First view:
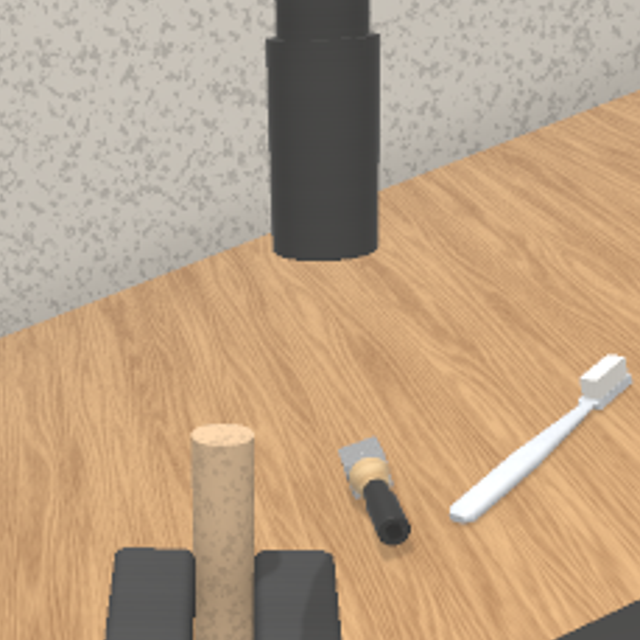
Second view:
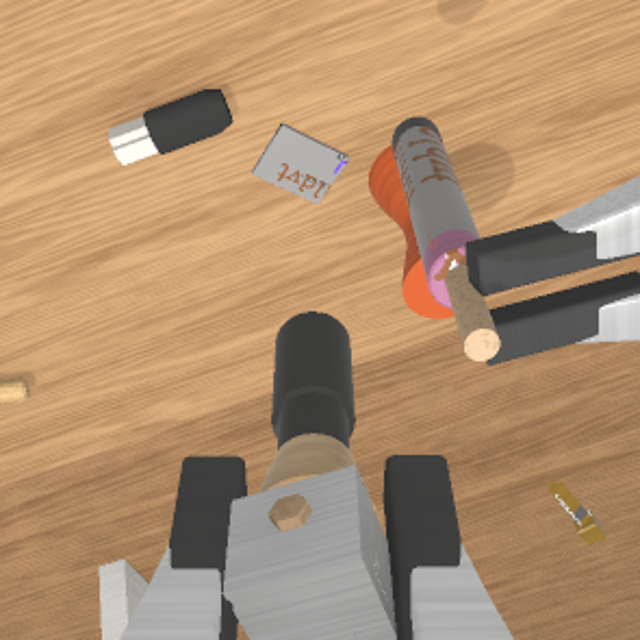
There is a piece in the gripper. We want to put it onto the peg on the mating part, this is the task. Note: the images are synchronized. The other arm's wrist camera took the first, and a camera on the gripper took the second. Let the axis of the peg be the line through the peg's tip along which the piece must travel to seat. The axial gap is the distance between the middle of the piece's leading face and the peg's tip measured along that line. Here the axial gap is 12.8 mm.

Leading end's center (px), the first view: [325, 250]
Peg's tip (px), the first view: [222, 434]
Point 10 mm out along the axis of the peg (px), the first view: [222, 344]
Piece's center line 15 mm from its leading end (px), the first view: [323, 121]
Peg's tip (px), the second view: [481, 345]
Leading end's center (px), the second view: [313, 344]
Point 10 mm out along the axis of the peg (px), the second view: [490, 370]
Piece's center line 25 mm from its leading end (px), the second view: [313, 424]
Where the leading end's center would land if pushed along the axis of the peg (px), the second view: [312, 313]
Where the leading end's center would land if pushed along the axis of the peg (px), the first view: [322, 349]
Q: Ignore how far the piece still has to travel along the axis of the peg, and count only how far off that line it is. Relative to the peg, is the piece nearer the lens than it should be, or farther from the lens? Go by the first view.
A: Farther
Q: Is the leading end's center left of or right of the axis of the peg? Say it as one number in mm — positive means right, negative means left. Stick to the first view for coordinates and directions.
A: 11.7
